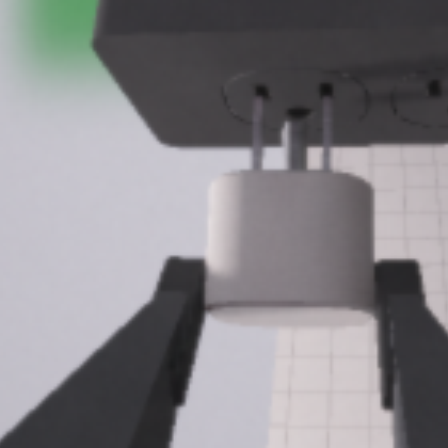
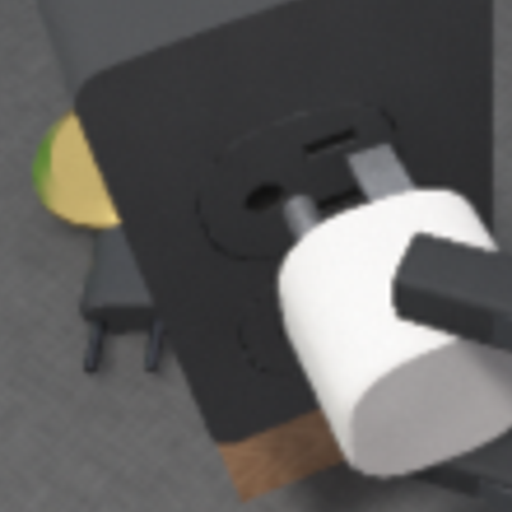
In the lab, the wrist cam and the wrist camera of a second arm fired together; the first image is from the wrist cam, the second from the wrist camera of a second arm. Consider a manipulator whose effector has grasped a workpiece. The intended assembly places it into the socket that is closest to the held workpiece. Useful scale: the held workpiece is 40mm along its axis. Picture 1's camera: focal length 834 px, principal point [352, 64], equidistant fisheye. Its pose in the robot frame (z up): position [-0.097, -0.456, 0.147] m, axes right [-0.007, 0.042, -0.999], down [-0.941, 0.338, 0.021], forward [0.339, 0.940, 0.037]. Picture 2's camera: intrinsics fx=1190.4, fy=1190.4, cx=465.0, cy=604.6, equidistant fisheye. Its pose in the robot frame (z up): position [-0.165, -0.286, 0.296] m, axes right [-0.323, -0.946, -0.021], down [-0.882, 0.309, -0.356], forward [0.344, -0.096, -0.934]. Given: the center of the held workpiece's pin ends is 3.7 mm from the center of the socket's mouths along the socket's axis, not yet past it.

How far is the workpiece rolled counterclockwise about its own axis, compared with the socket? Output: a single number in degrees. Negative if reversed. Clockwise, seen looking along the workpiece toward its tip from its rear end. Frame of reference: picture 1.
-3
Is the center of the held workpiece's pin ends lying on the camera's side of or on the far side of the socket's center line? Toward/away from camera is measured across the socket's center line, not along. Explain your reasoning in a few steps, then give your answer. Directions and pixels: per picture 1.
Picture 1: tip at [294, 112], socket at [296, 102]
Picture 2: tip at [335, 192], socket at [302, 184]
Let g be the gap along the axis, d the offset away from picture 1's camera, and s the offset to the right in picture 1
s ≈ -0.4 mm
In picture 1 it looks 1.9 mm out along the axis: 0.92 g + 0.39 d = 1.9
In picture 2 it looks 3.6 mm across the axis (right is positive): -0.96 d - 0.29 s = 3.6
Solving: g = 3.6 mm, d = -3.6 mm
=> Camera's side
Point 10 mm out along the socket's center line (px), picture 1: [295, 149]
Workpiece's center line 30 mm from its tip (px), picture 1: [291, 264]
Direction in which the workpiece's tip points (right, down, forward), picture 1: [0.00, -0.90, 0.43]
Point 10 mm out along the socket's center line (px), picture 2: [326, 231]
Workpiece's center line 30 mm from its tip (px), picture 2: [417, 346]
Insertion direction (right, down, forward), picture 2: [-0.42, -0.85, 0.33]
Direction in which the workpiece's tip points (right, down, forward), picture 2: [-0.42, -0.85, 0.33]
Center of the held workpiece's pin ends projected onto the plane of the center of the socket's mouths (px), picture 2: [326, 176]
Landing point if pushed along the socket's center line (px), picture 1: [295, 94]
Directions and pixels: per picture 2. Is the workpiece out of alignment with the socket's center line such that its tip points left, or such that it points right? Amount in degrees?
0°
